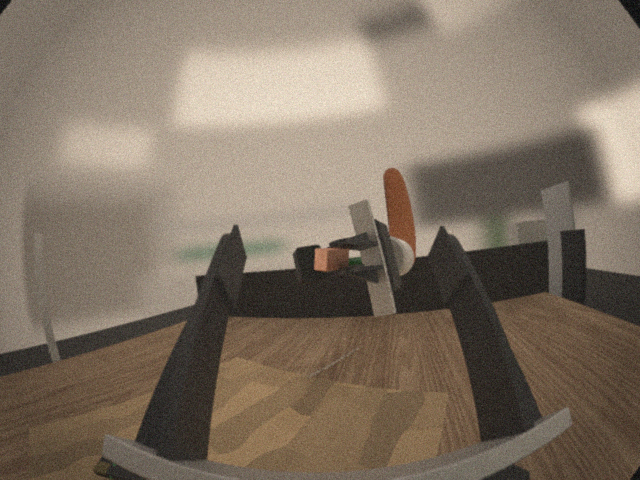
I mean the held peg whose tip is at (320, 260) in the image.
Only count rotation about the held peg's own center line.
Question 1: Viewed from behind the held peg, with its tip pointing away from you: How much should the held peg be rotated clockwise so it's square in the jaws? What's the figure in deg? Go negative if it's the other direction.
20

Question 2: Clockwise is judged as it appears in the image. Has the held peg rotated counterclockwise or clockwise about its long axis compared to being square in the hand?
Clockwise

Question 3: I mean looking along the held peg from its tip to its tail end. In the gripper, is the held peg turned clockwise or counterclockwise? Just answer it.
Clockwise

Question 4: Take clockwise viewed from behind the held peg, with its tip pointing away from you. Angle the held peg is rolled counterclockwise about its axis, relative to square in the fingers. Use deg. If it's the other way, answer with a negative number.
20
